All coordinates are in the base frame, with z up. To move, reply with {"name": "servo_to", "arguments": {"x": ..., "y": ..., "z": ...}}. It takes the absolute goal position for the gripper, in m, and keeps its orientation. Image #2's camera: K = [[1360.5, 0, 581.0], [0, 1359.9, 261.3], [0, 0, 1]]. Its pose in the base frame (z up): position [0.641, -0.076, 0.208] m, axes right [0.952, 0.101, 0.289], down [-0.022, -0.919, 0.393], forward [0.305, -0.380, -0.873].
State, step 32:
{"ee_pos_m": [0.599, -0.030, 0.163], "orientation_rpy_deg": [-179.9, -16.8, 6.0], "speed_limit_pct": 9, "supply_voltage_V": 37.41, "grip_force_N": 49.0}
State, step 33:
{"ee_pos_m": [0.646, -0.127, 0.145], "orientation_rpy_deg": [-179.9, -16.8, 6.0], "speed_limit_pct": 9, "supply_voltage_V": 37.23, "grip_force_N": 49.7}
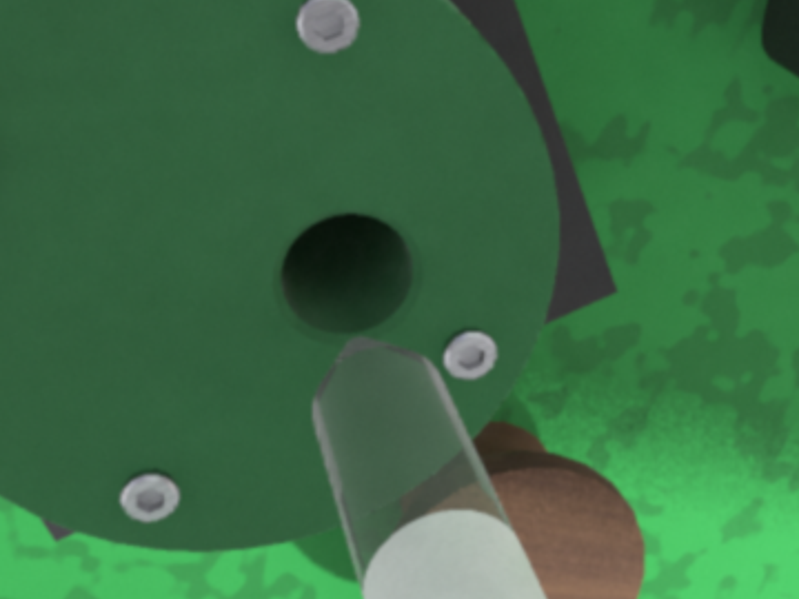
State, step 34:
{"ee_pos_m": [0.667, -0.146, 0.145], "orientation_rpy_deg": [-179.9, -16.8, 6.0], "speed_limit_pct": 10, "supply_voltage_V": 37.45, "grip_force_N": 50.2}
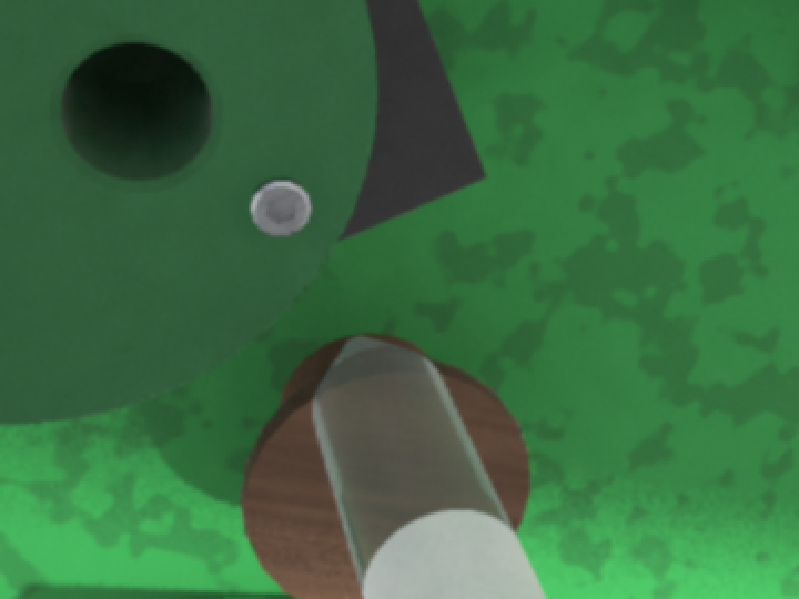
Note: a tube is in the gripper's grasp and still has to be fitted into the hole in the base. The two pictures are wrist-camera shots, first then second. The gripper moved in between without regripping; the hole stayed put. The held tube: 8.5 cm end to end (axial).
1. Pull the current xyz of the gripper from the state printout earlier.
[0.667, -0.146, 0.145]

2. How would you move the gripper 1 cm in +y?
{"name": "servo_to", "arguments": {"x": 0.667, "y": -0.136, "z": 0.145}}
